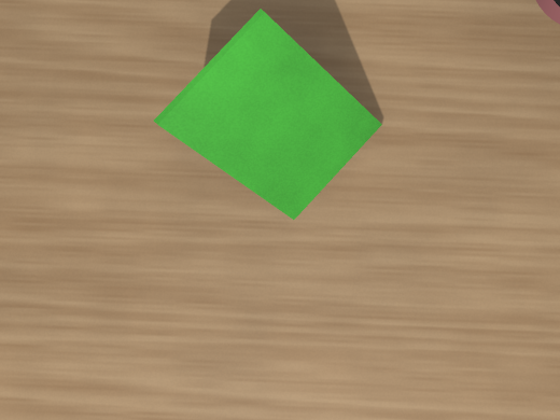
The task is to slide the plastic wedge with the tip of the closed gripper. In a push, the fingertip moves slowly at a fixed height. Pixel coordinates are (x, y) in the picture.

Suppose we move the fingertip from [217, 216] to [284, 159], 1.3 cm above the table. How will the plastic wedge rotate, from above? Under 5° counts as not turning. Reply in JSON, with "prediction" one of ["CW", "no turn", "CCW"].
{"prediction": "CCW"}
